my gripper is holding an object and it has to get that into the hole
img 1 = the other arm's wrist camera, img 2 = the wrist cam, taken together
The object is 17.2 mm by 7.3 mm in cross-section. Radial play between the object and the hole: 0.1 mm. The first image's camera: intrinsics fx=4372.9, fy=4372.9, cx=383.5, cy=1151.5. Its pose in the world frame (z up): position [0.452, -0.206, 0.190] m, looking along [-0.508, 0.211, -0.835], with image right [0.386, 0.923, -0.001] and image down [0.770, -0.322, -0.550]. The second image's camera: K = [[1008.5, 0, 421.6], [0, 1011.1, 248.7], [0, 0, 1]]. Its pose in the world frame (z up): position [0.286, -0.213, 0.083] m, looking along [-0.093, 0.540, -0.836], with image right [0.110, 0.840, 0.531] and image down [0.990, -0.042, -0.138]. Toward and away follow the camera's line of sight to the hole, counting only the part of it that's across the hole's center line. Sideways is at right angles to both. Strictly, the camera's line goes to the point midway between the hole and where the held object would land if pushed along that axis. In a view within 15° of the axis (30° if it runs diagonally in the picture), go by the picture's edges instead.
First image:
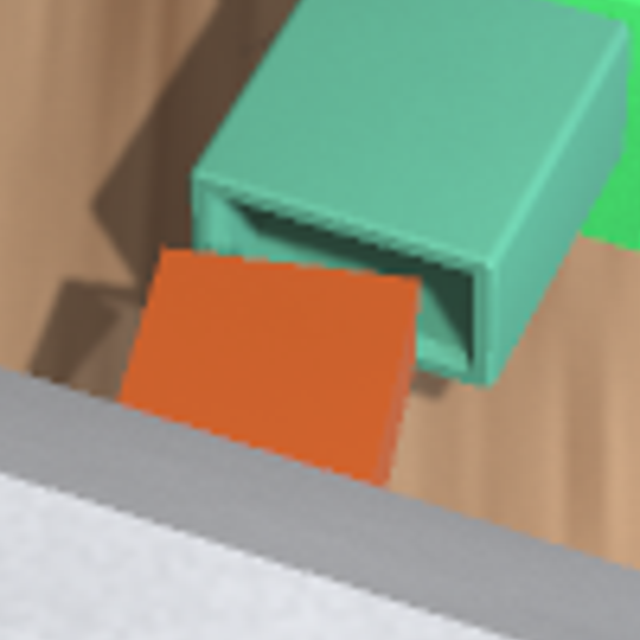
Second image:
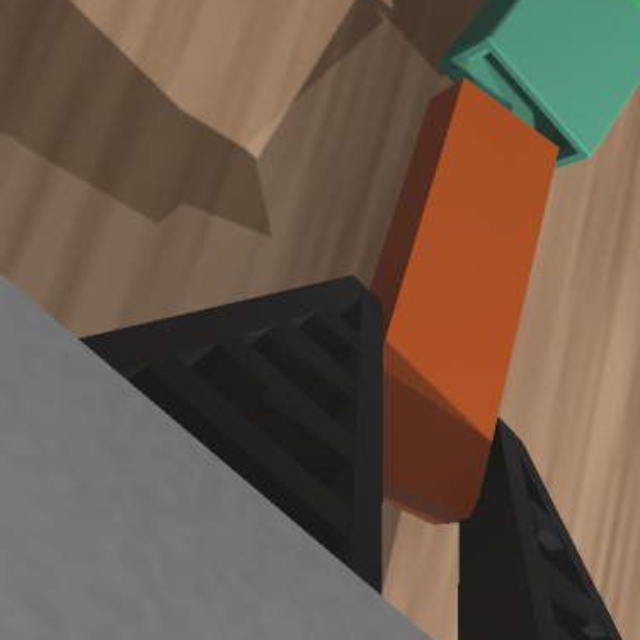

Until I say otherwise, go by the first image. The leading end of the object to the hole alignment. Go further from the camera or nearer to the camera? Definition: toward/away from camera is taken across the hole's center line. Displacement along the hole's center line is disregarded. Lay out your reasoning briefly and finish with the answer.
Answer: The first image: tip at (289, 308), hole at (340, 283)
The second image: tip at (495, 123), hole at (512, 111)
Let g be the gap along the axis, d the offset away from the first image's camera, and s the offset to the right in the first image
s ≈ -2.1 mm
In the first image it looks 3.1 mm out along the axis: 0.77 g + 0.64 d = 3.1
In the second image it looks -0.9 mm across the axis (right is positive): -0.67 d + 0.74 s = -0.9
Solving: g = 4.8 mm, d = -1.0 mm
Final answer: further

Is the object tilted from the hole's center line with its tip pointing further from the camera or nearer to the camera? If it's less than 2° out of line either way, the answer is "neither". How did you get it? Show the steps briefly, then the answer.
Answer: Tip at (289, 308)
10 mm back along its center line: (265, 399)
If it were straight, that would be at (228, 410)
The difference has a component of 23.3 px nearer to the camera
At about 9.5 px/mm, that's 23.3 / 9.5 = 2.5 mm
Its tail end leans asin(2.5 / 10) = 14° that way, so its tip points further from the camera
Final answer: further

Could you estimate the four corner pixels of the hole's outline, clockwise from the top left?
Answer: (221, 207), (460, 280), (458, 359), (224, 287)

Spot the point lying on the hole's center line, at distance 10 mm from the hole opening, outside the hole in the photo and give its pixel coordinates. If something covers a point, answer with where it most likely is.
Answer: (281, 384)

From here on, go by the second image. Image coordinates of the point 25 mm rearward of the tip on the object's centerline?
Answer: (451, 283)

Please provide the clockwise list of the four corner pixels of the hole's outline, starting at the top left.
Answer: (456, 72), (487, 56), (569, 149), (535, 161)

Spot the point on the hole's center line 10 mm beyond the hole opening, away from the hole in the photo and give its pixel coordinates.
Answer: (476, 160)

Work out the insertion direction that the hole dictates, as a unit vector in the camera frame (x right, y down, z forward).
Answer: [0.52, -0.72, 0.45]

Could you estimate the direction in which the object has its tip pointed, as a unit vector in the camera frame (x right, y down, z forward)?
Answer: [0.25, -0.84, 0.49]

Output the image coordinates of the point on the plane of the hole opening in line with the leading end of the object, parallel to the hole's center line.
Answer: (512, 99)

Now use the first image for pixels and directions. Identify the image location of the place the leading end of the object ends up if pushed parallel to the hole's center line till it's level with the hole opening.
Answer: (318, 259)
